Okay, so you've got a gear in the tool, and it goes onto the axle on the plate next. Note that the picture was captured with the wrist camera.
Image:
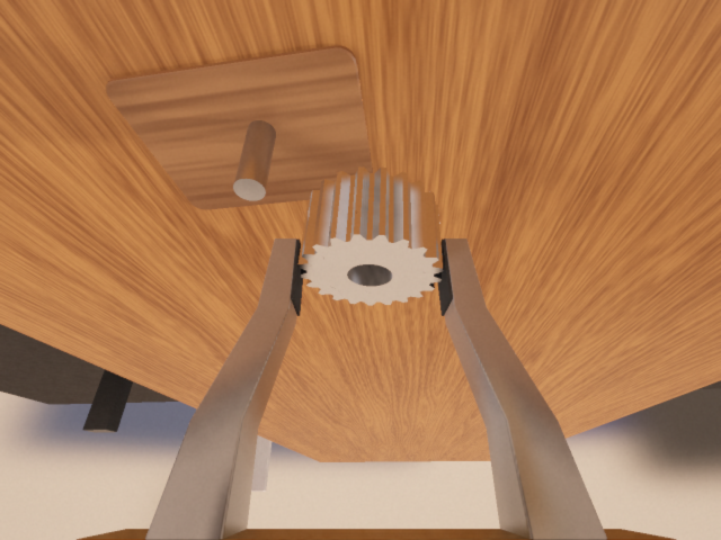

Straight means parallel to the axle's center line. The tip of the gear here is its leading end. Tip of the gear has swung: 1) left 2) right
2
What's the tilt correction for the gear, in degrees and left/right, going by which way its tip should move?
2° left
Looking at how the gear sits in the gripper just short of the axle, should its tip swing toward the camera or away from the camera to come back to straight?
Its tip should swing 3° away from the camera.
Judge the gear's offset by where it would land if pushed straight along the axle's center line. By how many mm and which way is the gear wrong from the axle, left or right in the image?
40.5 mm right
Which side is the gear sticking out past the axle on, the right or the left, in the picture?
right
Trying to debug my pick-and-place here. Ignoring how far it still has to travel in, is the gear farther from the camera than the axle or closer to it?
Closer
